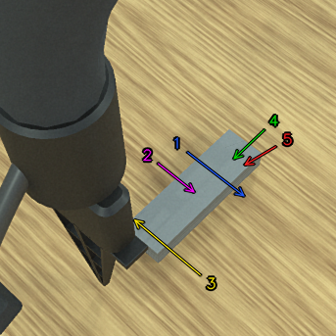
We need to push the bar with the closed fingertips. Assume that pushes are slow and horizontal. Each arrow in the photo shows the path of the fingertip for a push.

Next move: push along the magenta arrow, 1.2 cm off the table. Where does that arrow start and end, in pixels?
From [158, 163] to [193, 191]

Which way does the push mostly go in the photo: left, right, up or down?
right

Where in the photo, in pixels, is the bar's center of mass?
[194, 194]

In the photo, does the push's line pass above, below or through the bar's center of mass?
Through it

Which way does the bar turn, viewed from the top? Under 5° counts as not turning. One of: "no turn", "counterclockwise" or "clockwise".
no turn
